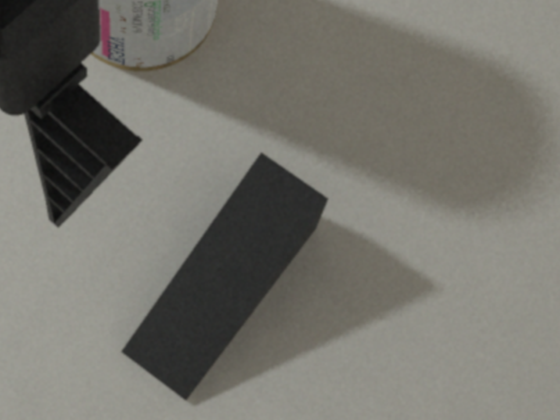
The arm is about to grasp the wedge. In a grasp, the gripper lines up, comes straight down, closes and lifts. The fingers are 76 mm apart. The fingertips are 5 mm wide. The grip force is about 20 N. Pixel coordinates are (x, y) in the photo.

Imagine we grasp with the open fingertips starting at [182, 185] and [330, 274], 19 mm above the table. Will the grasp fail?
No
